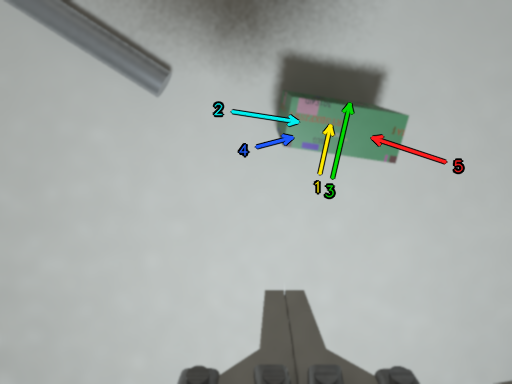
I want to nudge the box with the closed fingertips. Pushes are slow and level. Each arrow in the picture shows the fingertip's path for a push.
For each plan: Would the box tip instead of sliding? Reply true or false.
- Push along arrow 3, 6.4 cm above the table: true
